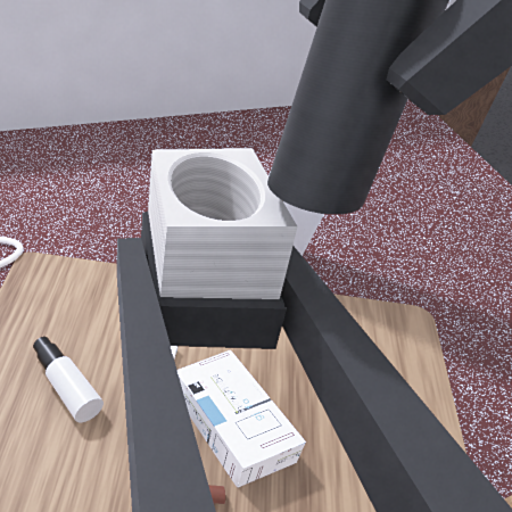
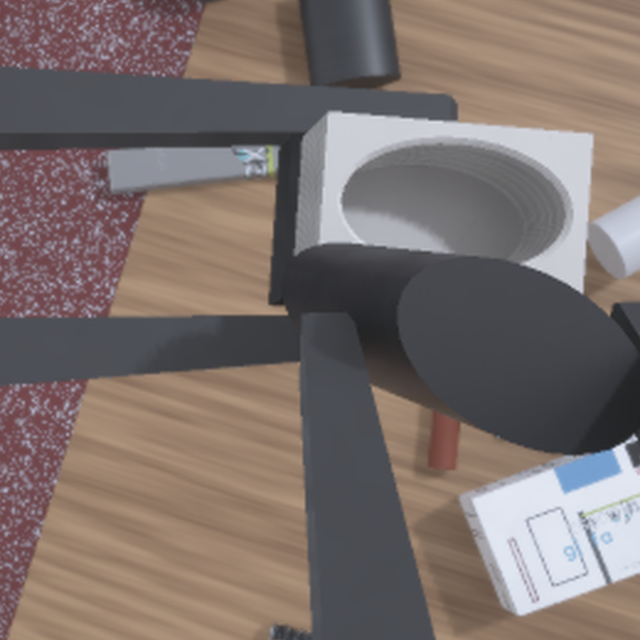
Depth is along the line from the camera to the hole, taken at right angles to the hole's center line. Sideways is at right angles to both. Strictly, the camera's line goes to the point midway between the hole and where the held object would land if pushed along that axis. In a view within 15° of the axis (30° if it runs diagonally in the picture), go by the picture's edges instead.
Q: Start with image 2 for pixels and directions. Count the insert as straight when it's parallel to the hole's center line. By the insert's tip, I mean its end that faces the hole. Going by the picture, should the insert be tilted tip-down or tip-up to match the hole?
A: tip-down

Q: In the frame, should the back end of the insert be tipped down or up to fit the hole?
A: up

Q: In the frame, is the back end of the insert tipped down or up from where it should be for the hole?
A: down

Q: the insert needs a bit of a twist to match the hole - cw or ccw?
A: ccw

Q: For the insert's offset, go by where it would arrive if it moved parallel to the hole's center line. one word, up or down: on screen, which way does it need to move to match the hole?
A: up

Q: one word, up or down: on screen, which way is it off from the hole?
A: down

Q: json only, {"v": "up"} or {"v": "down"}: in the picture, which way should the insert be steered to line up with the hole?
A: {"v": "up"}

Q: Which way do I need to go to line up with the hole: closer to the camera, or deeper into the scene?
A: Deeper into the scene.

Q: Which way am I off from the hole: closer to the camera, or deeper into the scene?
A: Closer to the camera.

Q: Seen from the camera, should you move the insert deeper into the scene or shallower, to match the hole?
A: Deeper

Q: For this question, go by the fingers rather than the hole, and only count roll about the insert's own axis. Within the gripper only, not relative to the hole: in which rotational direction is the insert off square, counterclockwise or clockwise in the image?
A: Clockwise

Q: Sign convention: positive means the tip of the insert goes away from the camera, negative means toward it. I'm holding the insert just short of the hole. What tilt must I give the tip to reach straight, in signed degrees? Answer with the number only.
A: 3.6

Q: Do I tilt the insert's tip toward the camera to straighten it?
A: No.
